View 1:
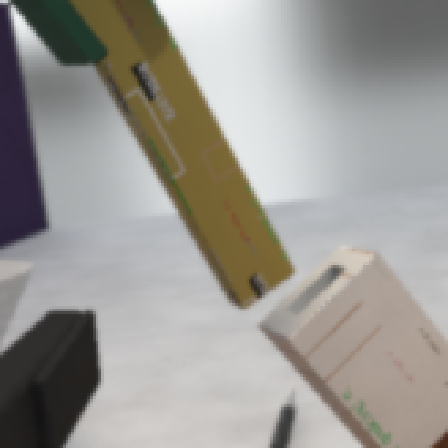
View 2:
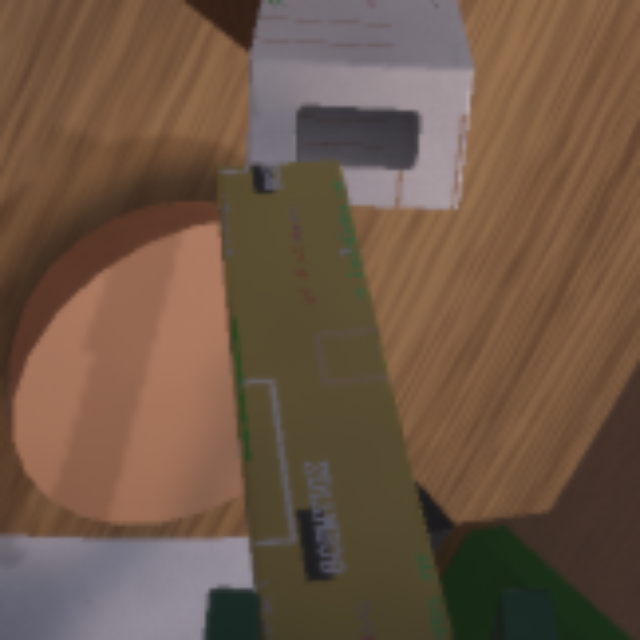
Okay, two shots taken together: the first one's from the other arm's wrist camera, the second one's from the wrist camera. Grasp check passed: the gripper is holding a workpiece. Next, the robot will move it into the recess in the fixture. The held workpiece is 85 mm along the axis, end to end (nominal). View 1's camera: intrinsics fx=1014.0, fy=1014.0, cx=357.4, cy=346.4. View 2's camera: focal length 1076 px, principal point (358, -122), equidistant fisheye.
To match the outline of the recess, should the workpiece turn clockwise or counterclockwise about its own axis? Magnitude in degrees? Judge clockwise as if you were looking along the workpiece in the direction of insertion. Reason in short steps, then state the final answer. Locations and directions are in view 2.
Across its tip, its midline runs from (217, 189) to (340, 182)
Matched to the recess, that would run from (217, 188) to (340, 184)
So it's rolled about 2° counterclockwise
=> 2° clockwise

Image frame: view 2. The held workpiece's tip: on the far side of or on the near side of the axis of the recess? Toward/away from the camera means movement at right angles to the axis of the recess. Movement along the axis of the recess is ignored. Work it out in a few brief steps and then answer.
View 2: tip at (279, 186), recess at (357, 138)
View 1: tip at (263, 287), recess at (315, 289)
Let g be the gap along the axis, d the offset away from view 2's camera, and s the offset to the right in view 2
s ≈ -9.6 mm
In view 2 it looks 6.1 mm out along the axis: 0.48 g + 0.88 d + 0.06 s = 6.1
In view 1 it looks 7.8 mm out along the axis: 0.94 g - 0.33 d + 0.07 s = 7.8
Solving: g = 9.8 mm, d = 2.2 mm
=> Far side

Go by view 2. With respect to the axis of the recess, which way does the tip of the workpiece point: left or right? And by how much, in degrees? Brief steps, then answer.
Tip at (279, 186)
50 mm back along its center line: (334, 534)
If it were straight, that would be at (244, 480)
The difference has a component of 92.0 px right
At about 11.52 px/mm, that's 92.0 / 11.52 = 8.0 mm
Its rear end leans asin(8.0 / 50) = 9° that way, so its tip points left
=> 9° left

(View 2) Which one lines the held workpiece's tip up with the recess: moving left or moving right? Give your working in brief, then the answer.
Tip at (279, 186), recess at (357, 138)
Gap along the axis ≈ 9.8 mm
Pushed straight in, it lands at (283, 148)
Its miss has a component of 72.9 px left
Scale that way ≈ 7.62 px/mm
Offset = 72.9 / 7.62 = 9.6 mm
=> Right

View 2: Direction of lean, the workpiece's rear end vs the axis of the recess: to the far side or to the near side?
Far side

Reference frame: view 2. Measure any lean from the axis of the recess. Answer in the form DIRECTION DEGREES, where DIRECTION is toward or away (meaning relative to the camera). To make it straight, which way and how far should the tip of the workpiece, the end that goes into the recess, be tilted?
away 10
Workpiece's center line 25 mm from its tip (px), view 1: (212, 194)
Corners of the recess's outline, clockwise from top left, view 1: (283, 310), (332, 264), (347, 267), (297, 316)
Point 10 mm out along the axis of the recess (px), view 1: (289, 257)
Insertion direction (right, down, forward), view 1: [0.58, 0.70, 0.40]
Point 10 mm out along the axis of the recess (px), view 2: (357, 176)
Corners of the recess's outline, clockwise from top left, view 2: (296, 104), (421, 110), (416, 170), (293, 164)
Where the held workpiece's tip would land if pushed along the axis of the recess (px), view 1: (289, 318)
